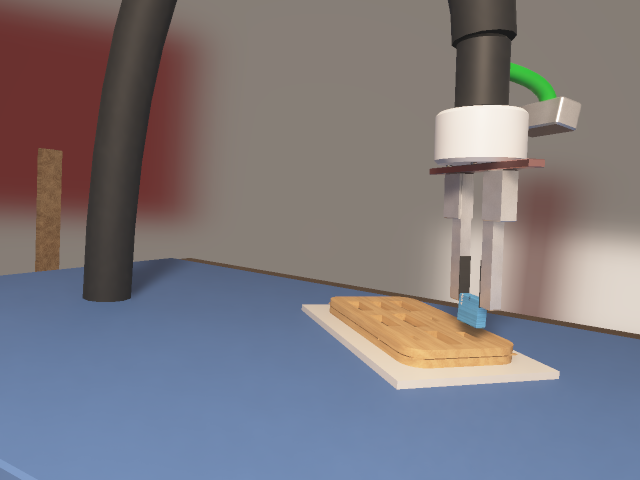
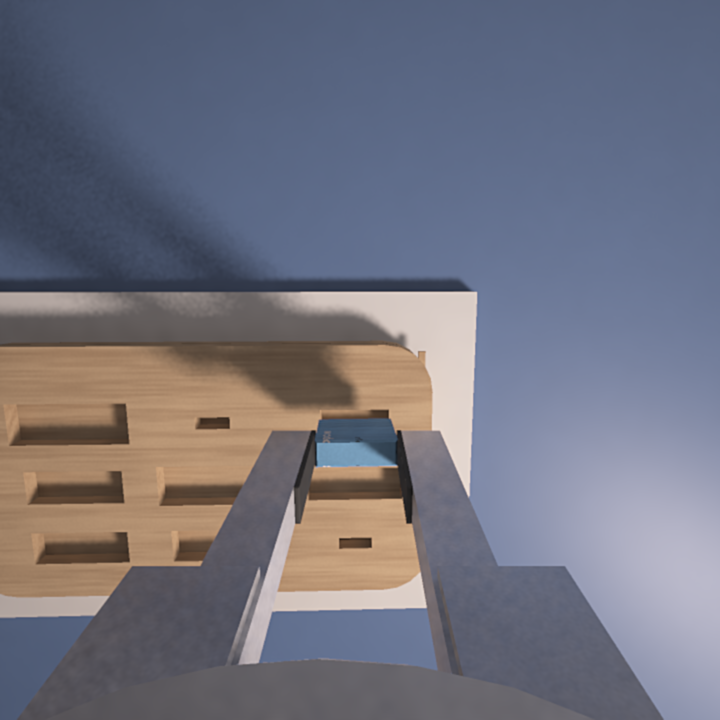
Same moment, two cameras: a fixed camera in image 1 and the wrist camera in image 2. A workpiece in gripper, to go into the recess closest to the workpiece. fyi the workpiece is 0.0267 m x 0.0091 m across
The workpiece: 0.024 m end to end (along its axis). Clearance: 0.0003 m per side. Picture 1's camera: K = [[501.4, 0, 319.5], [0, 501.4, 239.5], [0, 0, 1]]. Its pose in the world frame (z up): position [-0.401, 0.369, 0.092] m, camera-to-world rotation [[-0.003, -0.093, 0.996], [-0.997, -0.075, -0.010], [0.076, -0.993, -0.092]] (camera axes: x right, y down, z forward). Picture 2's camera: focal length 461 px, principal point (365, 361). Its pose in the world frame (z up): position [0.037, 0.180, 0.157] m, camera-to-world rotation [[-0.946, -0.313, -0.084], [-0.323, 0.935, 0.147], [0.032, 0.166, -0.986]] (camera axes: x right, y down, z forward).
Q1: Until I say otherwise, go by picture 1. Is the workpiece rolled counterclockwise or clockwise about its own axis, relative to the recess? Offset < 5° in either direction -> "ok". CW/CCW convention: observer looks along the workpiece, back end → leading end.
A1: ok
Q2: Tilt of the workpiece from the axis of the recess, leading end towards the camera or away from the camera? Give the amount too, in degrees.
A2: 0°
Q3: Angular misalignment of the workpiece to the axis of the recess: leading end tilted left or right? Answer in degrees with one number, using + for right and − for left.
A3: 0
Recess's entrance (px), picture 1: (469, 336)
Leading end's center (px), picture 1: (470, 324)
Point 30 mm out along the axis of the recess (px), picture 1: (472, 302)
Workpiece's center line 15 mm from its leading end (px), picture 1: (472, 306)
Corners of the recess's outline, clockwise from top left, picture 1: (455, 332), (464, 332), (484, 341), (474, 341)
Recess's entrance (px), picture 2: (354, 421)
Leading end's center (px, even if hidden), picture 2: (355, 430)
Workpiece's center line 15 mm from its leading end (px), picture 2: (355, 444)
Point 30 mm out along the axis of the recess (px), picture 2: (355, 448)
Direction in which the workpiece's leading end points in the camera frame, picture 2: [-0.04, -0.17, 0.98]
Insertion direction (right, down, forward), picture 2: [-0.03, -0.17, 0.99]
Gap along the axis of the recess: 11.0 mm
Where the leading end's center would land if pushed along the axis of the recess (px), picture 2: (354, 421)
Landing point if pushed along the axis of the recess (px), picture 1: (469, 336)
